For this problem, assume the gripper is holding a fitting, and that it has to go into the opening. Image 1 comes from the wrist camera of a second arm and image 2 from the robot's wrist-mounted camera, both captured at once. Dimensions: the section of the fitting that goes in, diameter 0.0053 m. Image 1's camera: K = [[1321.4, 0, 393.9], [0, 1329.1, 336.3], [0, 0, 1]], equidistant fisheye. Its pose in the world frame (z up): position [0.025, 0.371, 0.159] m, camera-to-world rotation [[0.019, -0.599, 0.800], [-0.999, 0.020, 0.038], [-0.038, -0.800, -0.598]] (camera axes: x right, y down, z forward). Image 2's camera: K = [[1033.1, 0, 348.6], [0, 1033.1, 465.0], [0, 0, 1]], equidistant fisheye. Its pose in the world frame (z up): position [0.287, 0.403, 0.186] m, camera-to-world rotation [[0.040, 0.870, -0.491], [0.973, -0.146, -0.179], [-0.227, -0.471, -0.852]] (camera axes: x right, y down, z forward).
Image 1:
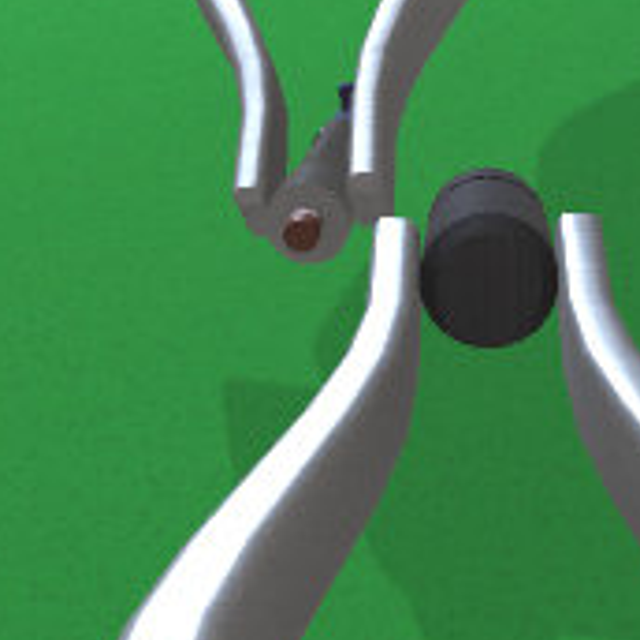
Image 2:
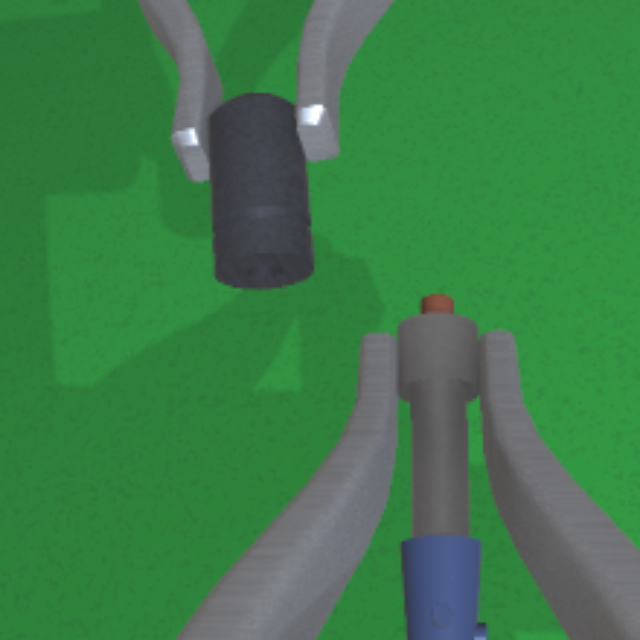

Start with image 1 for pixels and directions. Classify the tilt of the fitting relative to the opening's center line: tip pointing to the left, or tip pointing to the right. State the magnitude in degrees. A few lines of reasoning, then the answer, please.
Tip at (300, 236)
30 mm back along its center line: (335, 172)
If it were straight, that would be at (323, 194)
The difference has a component of 11.8 px to the right
At about 5.98 px/mm, that's 11.8 / 5.98 = 2.0 mm
Its tail end leans asin(2.0 / 30) = 4° that way, so its tip points to the left
Answer: 4 degrees left
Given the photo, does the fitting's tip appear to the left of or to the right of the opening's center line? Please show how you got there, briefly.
Tip at (300, 236), opening at (487, 226)
Gap along the axis ≈ 8.2 mm
Pushed straight in, it lands at (292, 250)
Its miss has a component of 194.8 px to the left
Scale that way ≈ 7.25 px/mm
Offset = 194.8 / 7.25 = 26.9 mm
Answer: left
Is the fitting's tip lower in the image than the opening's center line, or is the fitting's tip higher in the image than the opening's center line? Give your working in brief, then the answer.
Tip at (300, 236), opening at (487, 226)
Gap along the axis ≈ 8.2 mm
Pushed straight in, it lands at (292, 250)
Its miss has a component of 26.4 px toward the bottom of the picture
Scale that way ≈ 7.1 px/mm
Offset = 26.4 / 7.1 = 3.7 mm
Answer: lower
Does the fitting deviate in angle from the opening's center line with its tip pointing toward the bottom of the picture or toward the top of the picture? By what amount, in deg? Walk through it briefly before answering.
Tip at (300, 236)
30 mm back along its center line: (335, 172)
If it were straight, that would be at (323, 194)
The difference has a component of 22.4 px toward the top of the picture
At about 5.93 px/mm, that's 22.4 / 5.93 = 3.8 mm
Its tail end leans asin(3.8 / 30) = 7° that way, so its tip points toward the bottom of the picture
Answer: 7 degrees down
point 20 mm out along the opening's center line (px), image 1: (486, 196)
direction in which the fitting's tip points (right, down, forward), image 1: [-0.13, 0.42, -0.90]
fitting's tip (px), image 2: (436, 300)
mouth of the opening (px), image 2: (264, 271)
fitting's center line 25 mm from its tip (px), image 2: (439, 451)
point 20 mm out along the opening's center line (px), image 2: (272, 390)
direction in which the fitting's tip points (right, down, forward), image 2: [0.01, -0.96, 0.28]
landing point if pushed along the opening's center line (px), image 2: (431, 253)
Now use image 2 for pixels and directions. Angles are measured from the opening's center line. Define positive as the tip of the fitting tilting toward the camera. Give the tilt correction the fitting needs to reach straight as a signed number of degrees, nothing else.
6
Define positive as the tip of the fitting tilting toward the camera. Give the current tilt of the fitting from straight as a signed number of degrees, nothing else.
-6
